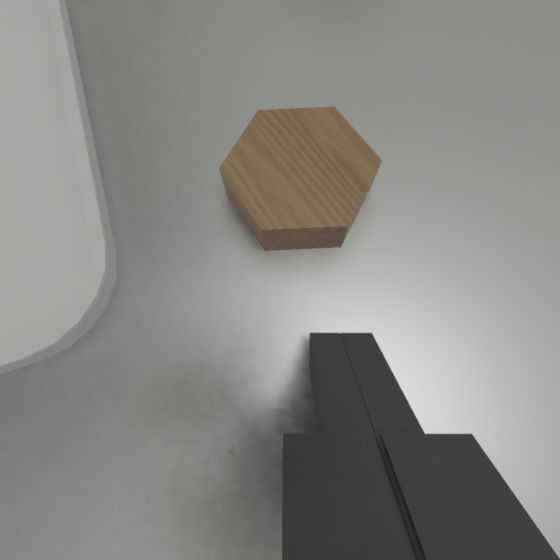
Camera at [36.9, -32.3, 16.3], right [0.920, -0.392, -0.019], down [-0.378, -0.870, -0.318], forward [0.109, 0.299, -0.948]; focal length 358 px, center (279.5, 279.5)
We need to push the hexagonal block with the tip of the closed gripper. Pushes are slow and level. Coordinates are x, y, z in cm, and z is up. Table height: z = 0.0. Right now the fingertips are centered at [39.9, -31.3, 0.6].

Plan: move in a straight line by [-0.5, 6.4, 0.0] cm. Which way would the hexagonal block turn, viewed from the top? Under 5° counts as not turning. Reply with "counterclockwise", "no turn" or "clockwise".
clockwise

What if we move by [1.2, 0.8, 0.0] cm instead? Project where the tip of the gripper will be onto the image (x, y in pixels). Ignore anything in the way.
[356, 321]
